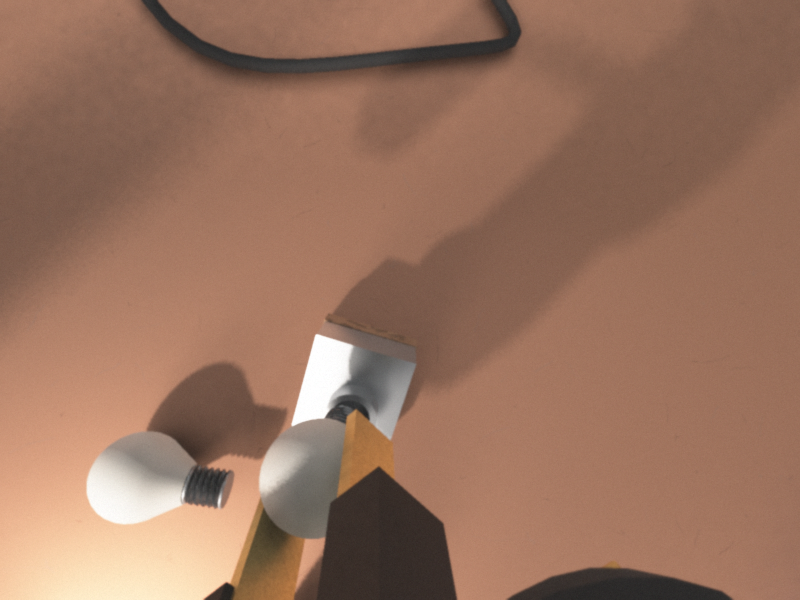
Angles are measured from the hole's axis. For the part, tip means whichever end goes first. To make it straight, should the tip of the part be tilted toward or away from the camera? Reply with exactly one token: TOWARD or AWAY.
TOWARD
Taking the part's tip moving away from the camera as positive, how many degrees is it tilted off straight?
3.3°
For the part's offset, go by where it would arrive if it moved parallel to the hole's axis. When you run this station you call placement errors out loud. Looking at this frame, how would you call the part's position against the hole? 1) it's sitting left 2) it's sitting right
1
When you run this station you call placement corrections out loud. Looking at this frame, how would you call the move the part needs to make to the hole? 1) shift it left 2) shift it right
2
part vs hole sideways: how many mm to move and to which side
2.1 mm, right
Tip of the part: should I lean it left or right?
Left.
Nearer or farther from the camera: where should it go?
nearer
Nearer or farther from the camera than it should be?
farther
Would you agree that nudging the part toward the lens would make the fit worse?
No
